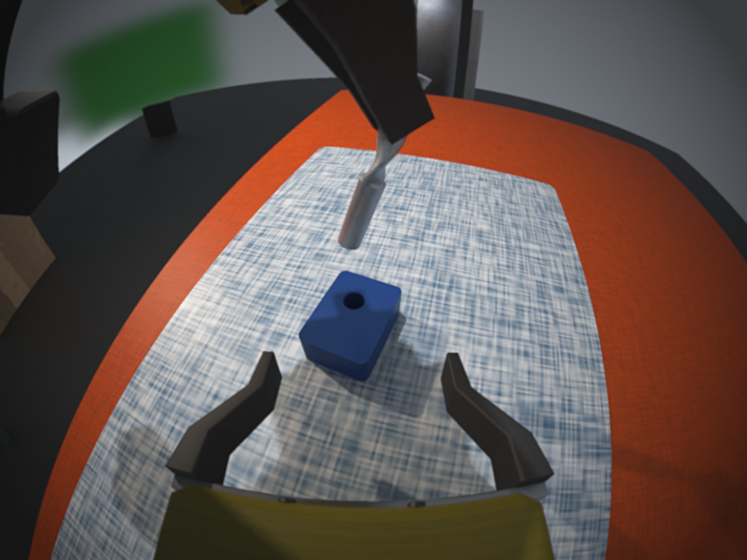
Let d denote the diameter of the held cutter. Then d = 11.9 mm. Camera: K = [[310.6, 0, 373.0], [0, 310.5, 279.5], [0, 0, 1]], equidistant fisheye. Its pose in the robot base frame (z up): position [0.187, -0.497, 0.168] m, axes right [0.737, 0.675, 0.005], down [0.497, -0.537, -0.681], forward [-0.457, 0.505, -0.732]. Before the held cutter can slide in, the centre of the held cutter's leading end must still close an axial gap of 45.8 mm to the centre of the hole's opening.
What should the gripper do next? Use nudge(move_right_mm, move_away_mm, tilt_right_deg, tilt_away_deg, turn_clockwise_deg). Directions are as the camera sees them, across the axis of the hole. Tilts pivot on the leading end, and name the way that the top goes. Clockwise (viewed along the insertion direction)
nudge(1.2, 1.0, -18, 4, 0)
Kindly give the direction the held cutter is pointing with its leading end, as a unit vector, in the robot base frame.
[-0.25, -0.19, -0.95]
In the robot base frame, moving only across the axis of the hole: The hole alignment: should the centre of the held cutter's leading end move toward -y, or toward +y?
+y
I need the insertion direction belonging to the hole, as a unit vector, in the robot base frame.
[0.00, 0.00, -1.00]
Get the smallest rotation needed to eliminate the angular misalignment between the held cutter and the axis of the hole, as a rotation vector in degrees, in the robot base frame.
[11, -15, 0]
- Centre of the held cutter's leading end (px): (348, 243)
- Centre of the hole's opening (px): (354, 300)
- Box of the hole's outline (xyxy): [343, 292, 365, 308]
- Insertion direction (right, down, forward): [-0.01, 0.68, 0.73]
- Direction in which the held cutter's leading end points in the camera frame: [-0.32, 0.62, 0.71]
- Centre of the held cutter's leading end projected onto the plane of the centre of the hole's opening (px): (352, 301)
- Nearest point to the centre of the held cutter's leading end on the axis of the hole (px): (350, 241)
